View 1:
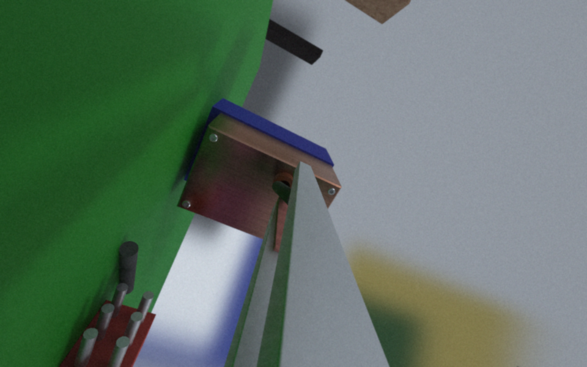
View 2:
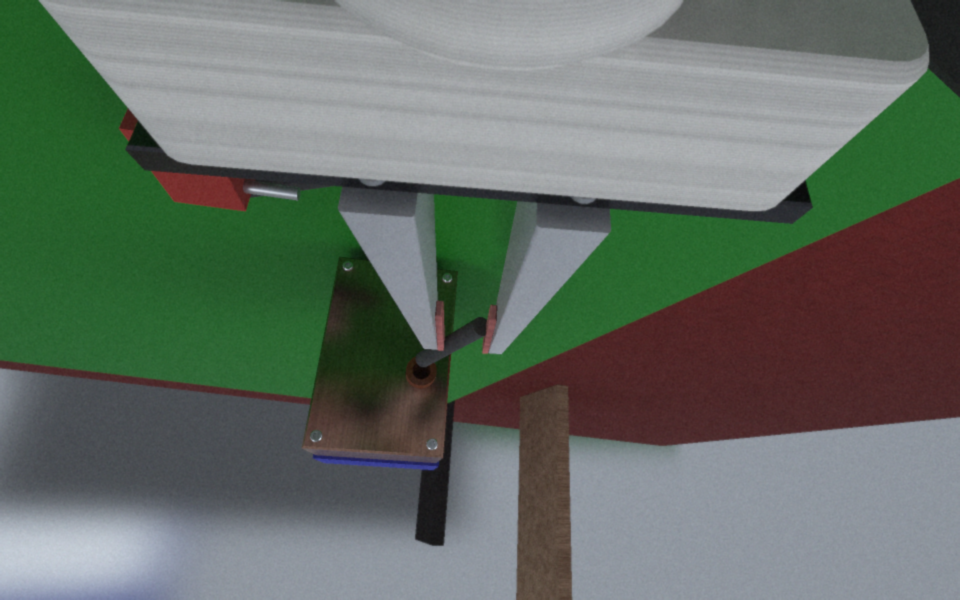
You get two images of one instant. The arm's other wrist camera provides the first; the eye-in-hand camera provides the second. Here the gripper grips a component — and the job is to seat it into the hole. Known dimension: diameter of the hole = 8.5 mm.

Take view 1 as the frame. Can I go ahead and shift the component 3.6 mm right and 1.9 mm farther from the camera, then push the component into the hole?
Not yet. Swing the component's back end 9 degrees left and 18 degrees farther from the camera, pivoting on its tip. Then make that move, and guide it straight in.
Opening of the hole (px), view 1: (283, 186)
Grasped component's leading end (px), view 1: (277, 186)
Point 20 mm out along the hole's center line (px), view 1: (284, 200)
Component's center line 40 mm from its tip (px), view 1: (289, 196)
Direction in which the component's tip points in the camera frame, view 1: [-0.20, -0.11, 0.97]
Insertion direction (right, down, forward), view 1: [-0.05, -0.41, 0.91]
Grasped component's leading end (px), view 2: (423, 359)
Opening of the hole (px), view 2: (421, 370)
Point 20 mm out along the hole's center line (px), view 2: (423, 359)
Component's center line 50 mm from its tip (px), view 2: (475, 329)
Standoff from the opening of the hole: 4.7 mm
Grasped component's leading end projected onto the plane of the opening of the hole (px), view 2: (422, 361)
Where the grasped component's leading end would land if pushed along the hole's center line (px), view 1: (277, 183)
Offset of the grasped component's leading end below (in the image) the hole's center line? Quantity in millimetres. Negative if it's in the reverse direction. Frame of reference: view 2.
-4.1
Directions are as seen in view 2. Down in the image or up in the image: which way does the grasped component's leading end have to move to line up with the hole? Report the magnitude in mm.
Down, 4.1 mm
